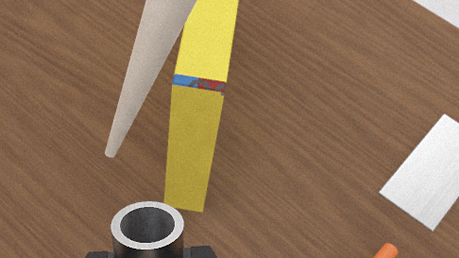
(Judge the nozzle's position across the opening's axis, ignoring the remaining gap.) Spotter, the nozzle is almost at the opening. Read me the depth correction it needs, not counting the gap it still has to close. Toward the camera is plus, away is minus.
+5.2 mm

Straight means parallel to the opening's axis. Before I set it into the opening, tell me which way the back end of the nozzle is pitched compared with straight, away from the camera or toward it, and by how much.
Toward the camera by 6°

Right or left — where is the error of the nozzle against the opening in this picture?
Left

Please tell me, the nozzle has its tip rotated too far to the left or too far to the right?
Too far to the left.

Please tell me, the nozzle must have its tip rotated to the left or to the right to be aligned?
To the right.

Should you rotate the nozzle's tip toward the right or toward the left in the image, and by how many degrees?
Toward the right, 21°
